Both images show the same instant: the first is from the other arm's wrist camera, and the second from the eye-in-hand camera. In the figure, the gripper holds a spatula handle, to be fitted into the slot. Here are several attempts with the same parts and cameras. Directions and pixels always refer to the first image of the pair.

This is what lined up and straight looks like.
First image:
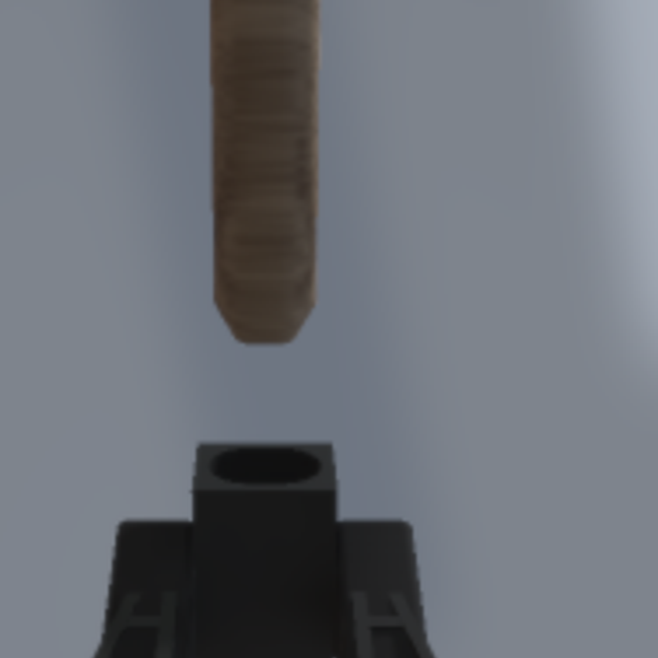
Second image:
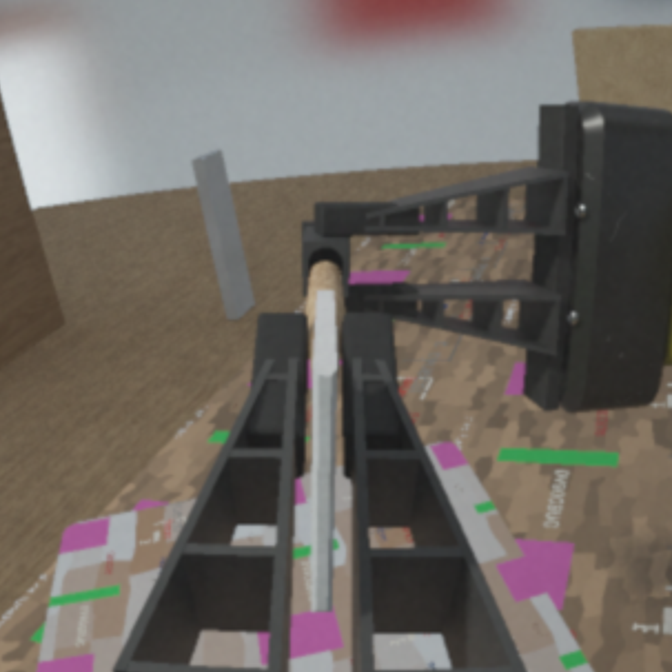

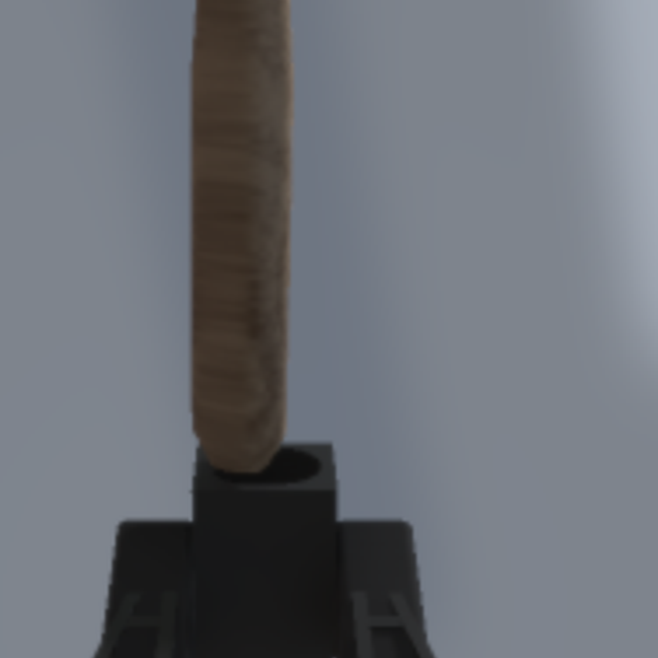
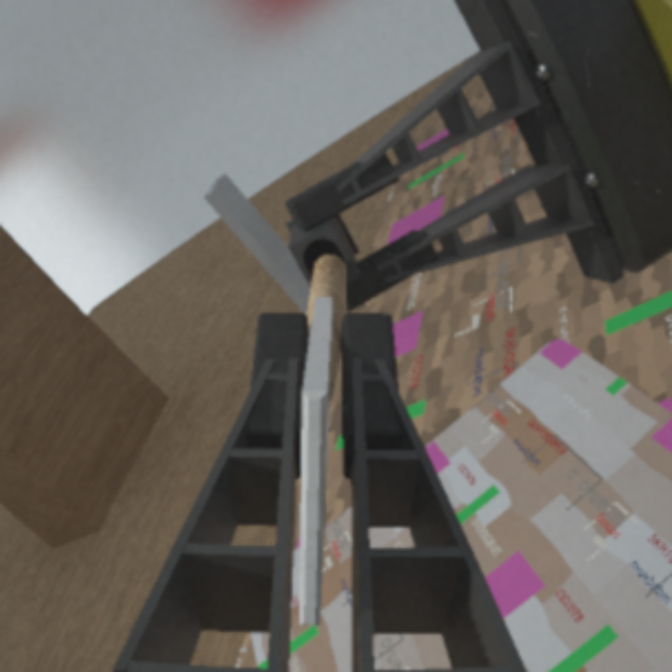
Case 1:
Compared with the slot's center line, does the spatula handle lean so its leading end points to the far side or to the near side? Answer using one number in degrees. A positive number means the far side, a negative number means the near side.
-2
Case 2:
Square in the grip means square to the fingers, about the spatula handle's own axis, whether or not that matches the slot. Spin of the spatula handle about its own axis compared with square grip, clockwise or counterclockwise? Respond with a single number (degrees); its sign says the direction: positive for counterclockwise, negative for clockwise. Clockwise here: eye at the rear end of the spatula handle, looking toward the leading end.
-1
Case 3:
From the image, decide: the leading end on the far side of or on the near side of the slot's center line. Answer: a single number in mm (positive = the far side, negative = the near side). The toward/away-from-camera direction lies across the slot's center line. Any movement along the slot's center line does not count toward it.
0.0
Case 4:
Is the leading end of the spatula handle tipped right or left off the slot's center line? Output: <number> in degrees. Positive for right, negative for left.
-1
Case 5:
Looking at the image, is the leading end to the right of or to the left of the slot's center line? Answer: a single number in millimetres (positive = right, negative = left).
-3.0
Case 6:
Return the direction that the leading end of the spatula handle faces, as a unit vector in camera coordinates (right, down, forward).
[-0.01, 0.87, 0.49]

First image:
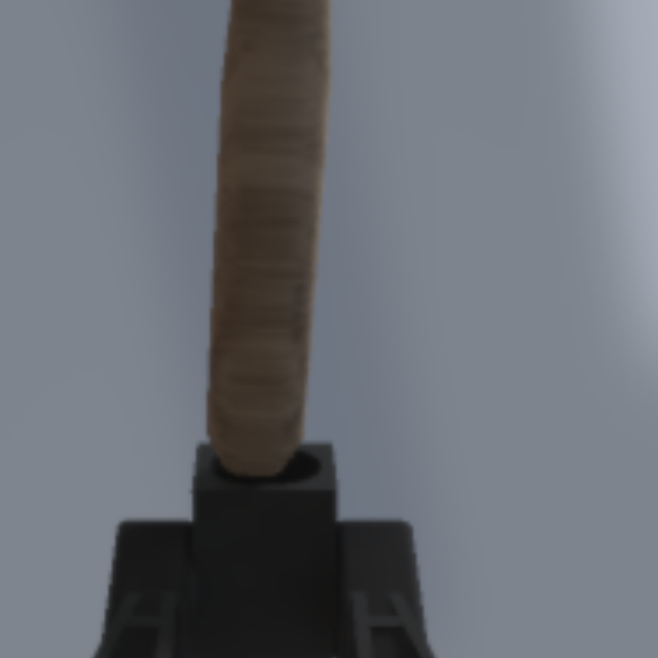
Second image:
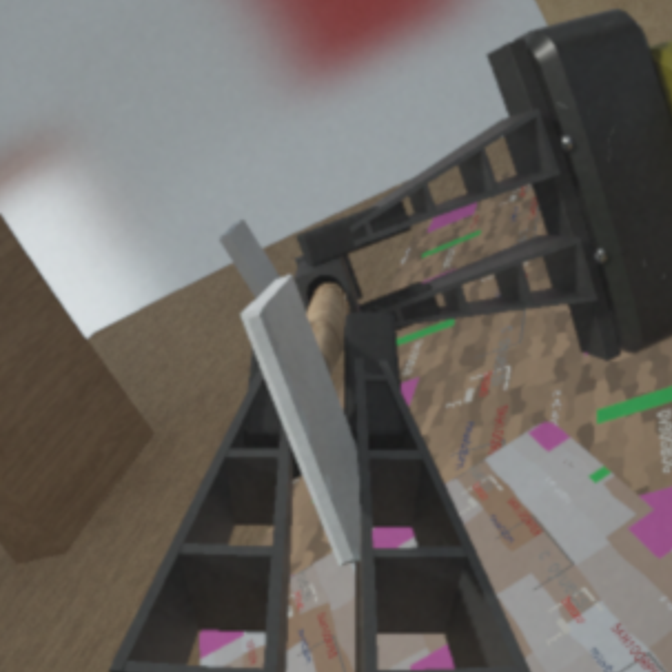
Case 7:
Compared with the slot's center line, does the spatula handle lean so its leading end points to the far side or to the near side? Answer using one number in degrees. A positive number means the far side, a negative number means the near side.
0
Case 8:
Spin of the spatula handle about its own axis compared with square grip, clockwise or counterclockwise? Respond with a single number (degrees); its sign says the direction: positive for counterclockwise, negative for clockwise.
21
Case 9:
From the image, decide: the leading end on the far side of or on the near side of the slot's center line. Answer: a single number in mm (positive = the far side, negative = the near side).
-0.9
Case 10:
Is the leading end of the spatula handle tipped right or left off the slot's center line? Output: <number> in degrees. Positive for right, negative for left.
-3
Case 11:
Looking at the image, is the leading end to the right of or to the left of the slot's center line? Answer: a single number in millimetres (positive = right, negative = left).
-1.4
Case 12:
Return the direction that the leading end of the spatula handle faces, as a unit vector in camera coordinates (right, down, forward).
[-0.05, 0.85, 0.52]

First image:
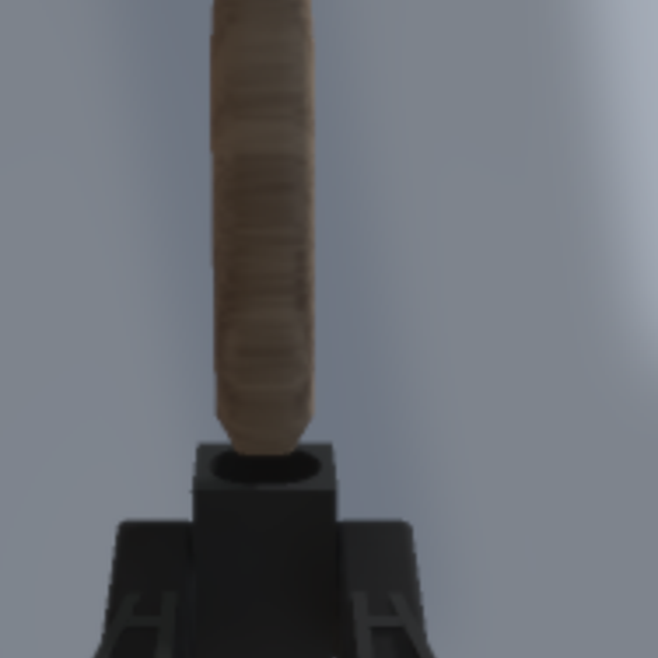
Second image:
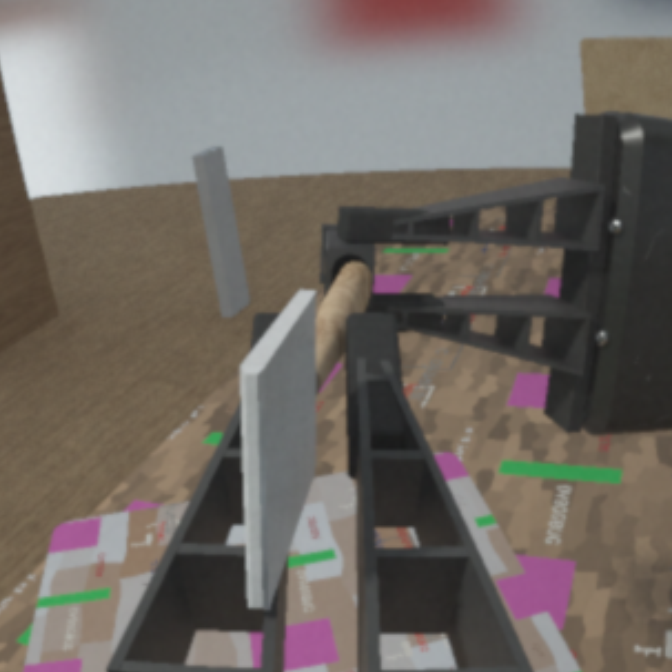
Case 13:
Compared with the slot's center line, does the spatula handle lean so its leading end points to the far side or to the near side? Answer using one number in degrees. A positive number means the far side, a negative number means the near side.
-7
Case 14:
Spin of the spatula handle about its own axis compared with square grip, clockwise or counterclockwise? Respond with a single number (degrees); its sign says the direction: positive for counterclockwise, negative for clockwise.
0
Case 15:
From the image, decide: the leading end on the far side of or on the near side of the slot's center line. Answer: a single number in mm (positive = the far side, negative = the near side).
-1.8
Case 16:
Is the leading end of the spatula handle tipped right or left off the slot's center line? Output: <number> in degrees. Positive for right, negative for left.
0
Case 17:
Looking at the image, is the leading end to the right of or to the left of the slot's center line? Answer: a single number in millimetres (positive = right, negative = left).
0.0
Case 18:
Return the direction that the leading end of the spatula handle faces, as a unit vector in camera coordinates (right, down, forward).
[0.01, 0.91, 0.41]
